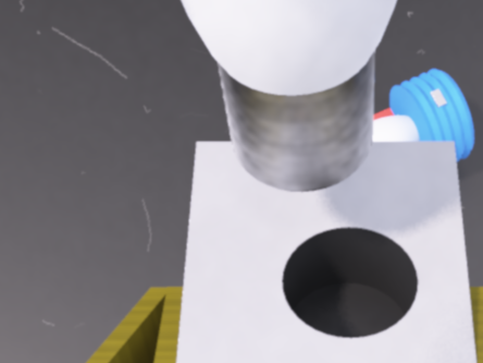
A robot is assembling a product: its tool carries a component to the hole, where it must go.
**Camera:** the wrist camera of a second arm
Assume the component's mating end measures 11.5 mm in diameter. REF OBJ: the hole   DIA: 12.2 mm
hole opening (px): [350, 280]
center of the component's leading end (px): [302, 140]
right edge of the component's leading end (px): [369, 139]
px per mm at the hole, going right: 11.2
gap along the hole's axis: 11 mm
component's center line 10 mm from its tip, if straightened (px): [299, 38]
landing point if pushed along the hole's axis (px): [305, 228]
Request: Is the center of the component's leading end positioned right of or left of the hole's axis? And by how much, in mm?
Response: left, 4 mm
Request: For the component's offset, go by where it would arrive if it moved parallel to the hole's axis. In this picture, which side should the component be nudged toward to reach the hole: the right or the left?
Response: It should be nudged toward the right.
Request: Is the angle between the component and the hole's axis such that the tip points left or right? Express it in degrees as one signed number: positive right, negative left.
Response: 2
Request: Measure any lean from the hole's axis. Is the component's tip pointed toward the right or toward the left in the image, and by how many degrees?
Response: Toward the right, 2°
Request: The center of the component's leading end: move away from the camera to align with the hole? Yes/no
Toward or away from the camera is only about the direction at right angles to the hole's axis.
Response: no
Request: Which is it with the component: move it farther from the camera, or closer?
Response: Move it closer to the camera, 6 mm.
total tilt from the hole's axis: 2 degrees
